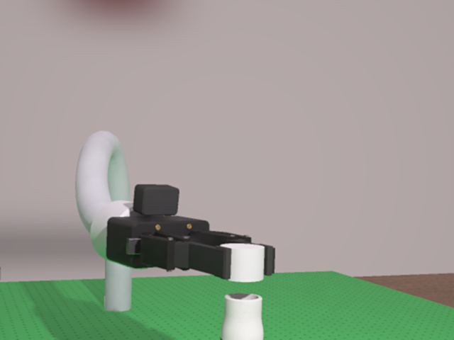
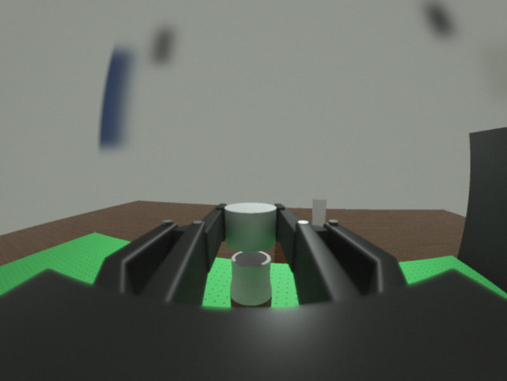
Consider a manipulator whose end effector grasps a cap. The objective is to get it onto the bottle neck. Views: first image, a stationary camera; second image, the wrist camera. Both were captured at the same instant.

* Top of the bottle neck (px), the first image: (243, 296)
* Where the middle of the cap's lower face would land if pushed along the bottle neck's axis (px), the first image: (240, 295)
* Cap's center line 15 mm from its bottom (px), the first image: (241, 259)
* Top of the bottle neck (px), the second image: (251, 257)
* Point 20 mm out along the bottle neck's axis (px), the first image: (244, 271)

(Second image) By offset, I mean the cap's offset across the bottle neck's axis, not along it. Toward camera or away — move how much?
4.2 mm away from the camera.
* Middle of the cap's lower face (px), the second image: (250, 242)
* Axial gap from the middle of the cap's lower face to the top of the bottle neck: 14.1 mm
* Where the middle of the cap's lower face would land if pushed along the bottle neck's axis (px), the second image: (250, 260)
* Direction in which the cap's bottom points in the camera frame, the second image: [0.00, 0.99, 0.12]
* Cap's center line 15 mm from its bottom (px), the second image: (250, 222)
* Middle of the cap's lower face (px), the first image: (241, 278)

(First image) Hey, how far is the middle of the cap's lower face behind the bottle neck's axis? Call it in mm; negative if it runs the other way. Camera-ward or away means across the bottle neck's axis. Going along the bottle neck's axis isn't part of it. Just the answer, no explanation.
3.6

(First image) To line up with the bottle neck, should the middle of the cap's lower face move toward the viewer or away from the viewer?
Toward
